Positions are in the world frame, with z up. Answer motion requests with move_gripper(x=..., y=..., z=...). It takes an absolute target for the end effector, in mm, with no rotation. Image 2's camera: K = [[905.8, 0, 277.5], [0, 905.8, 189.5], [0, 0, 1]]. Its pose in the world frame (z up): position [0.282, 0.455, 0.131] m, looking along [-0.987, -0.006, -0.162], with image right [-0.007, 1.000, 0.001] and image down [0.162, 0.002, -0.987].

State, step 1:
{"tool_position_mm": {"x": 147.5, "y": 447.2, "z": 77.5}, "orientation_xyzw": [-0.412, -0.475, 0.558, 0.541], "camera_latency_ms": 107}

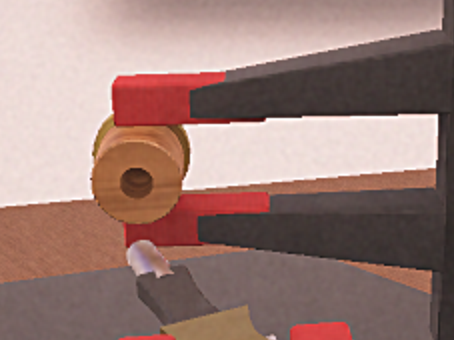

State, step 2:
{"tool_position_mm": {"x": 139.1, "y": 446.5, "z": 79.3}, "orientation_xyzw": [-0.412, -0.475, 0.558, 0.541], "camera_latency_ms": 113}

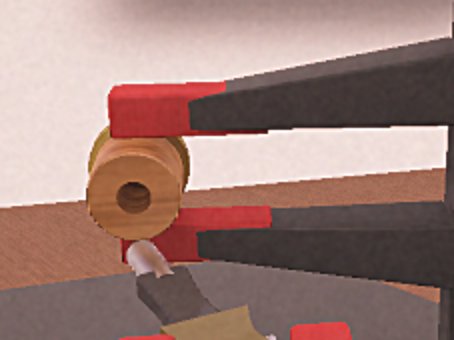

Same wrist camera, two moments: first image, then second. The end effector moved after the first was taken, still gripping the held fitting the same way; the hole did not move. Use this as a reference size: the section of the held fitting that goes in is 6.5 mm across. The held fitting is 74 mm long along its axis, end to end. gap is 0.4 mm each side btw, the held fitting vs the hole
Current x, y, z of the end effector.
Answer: {"x": 139.1, "y": 446.5, "z": 79.3}

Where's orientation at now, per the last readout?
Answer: [-0.412, -0.475, 0.558, 0.541]

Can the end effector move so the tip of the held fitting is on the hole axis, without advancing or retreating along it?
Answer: move_gripper(x=141.4, y=445.5, z=89.8)
